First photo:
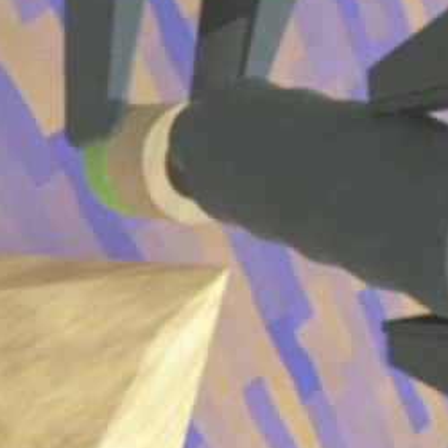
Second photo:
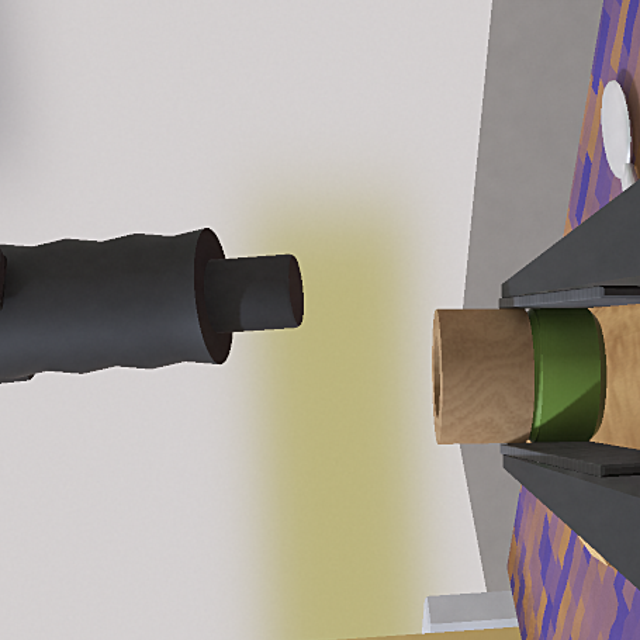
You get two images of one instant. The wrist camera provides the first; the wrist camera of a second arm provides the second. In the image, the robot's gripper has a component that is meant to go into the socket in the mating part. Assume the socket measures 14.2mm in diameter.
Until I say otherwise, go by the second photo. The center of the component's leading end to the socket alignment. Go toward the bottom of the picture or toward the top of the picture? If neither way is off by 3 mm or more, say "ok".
Down
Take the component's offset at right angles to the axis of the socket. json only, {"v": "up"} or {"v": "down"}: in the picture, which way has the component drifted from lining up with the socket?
{"v": "up"}
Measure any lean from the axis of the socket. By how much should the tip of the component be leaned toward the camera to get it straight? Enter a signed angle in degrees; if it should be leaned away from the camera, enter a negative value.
-8°
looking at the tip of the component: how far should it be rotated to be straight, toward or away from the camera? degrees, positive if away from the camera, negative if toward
+8°
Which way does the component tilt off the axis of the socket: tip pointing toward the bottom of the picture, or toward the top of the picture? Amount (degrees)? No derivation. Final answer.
3° up
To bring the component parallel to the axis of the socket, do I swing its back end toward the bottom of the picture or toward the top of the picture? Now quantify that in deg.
3° up
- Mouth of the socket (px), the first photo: (196, 163)
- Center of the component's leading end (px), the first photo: (199, 137)
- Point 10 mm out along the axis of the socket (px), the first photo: (225, 165)
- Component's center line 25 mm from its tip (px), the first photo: (288, 166)
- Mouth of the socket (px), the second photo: (436, 377)
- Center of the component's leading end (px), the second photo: (296, 290)
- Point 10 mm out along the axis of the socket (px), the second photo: (378, 377)
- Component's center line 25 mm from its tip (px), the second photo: (152, 301)
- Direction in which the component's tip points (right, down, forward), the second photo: [1.00, -0.06, -0.06]
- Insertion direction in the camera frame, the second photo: [1.00, -0.02, 0.09]
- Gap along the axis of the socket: 24 mm
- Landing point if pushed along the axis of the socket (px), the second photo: (435, 289)
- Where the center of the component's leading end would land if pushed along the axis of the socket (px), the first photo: (130, 136)
